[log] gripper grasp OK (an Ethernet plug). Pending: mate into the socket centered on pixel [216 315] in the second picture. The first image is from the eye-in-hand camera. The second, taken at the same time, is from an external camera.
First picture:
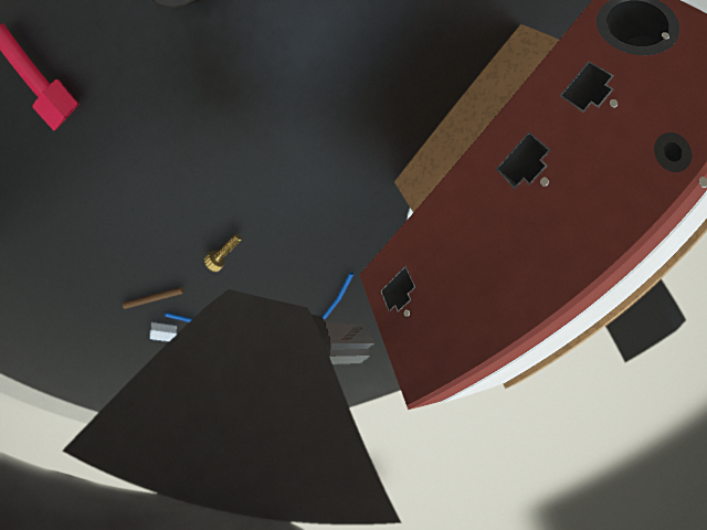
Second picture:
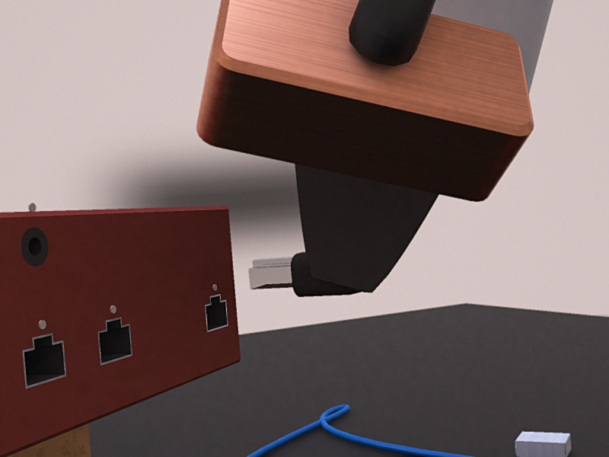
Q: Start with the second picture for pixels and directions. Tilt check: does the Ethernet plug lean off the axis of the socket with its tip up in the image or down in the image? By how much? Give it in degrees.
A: 0°
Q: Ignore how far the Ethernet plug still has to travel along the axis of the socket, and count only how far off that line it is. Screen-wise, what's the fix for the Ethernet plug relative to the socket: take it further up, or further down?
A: Take it further down on the screen.
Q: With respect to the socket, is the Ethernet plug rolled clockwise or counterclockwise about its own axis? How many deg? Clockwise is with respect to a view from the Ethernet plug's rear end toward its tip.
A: counterclockwise, 2°
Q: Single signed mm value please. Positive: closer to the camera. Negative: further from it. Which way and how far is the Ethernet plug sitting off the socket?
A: -14.5
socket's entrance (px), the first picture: (397, 289)
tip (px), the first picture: (360, 343)
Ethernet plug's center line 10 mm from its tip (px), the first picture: (333, 343)
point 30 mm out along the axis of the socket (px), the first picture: (308, 277)
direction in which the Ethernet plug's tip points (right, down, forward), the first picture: [0.81, 0.15, 0.57]
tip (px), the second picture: (256, 276)
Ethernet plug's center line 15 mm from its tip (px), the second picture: (299, 274)
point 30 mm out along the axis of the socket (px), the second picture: (306, 312)
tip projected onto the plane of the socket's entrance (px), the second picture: (237, 277)
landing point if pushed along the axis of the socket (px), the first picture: (378, 343)
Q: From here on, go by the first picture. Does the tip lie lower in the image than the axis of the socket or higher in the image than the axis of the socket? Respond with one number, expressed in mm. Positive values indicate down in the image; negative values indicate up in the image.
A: 17.1
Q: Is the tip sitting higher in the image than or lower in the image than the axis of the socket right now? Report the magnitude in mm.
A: lower, 17.1 mm
